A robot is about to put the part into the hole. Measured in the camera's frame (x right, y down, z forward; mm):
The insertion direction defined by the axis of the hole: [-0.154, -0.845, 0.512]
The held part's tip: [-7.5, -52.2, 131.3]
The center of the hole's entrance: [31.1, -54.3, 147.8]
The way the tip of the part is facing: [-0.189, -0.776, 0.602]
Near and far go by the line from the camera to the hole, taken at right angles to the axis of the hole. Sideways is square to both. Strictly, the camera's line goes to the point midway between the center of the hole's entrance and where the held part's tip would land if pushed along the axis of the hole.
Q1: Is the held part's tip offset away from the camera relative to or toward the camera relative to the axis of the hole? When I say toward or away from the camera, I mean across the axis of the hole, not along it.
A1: toward

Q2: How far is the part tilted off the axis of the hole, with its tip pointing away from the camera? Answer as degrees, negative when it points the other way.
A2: 6

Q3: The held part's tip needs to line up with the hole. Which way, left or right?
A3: right

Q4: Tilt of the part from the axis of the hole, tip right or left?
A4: left
